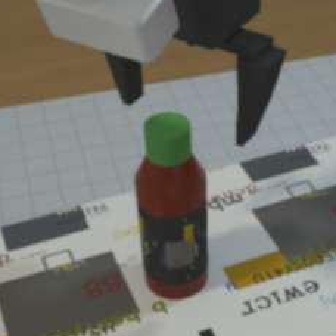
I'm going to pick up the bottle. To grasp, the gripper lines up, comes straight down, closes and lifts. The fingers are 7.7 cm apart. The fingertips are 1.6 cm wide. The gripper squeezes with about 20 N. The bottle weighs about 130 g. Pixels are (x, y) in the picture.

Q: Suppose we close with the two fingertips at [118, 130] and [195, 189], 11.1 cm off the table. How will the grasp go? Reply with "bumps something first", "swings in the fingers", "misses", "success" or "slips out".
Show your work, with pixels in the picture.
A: Way in: clear.
The fingers overlap it by 2.1 cm from their tips.
Width at the pads: 2.7 cm
Once gripped, the pads press on it about 5° from head-on.
Weight: about 130 g
Center of mass: [173, 218], 0.8 cm horizontally from the middle of where it's gripped
The pads can hold that.
Answer: success
